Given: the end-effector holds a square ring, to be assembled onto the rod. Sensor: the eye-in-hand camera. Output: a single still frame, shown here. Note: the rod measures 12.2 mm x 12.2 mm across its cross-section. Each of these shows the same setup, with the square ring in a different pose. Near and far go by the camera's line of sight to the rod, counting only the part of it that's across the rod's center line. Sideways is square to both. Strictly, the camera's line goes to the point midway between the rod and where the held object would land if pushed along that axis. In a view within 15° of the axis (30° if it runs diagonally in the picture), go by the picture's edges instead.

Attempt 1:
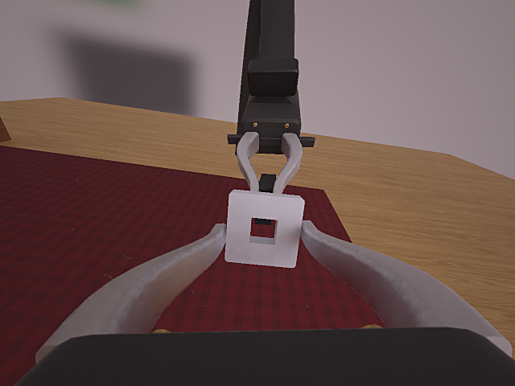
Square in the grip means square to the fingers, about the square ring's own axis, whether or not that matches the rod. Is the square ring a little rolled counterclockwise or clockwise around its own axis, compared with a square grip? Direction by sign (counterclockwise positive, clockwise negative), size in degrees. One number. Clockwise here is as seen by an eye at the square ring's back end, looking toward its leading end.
-7.9

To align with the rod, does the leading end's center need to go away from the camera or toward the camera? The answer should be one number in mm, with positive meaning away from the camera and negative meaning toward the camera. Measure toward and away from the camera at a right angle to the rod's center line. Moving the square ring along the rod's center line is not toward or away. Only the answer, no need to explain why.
-1

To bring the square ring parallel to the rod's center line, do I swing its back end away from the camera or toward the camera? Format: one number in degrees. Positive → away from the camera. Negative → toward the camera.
+8.8

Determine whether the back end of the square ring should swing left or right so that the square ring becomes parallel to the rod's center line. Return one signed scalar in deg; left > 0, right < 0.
+3.3

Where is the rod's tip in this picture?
(263,217)

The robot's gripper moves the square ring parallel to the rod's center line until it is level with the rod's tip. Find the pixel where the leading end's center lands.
(264,218)

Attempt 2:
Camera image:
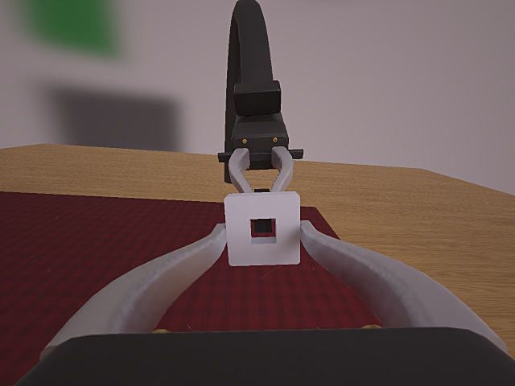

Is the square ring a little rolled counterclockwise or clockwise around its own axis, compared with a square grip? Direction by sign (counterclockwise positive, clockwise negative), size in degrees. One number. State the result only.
0.0

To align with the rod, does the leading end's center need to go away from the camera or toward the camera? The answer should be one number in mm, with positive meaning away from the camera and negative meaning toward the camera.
0

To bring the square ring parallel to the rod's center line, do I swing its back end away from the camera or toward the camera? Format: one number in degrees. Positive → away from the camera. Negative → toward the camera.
0.0

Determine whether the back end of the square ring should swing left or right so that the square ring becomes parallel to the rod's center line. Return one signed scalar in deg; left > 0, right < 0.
0.0

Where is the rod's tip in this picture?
(262,224)

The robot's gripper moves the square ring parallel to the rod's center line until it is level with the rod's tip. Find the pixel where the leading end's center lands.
(262,224)

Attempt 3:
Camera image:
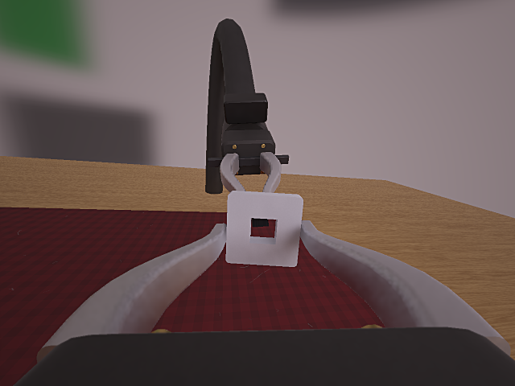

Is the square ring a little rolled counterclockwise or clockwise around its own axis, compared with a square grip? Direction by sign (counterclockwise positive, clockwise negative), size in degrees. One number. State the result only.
-5.8

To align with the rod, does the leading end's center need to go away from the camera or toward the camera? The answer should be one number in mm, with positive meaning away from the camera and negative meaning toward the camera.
-2

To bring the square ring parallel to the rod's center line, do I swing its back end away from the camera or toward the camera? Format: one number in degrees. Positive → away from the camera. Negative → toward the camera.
-0.8

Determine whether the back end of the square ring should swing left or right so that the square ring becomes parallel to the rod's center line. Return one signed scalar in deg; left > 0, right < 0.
-7.7

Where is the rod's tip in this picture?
(260,218)

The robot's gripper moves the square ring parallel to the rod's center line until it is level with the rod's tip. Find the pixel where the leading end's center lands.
(260,220)
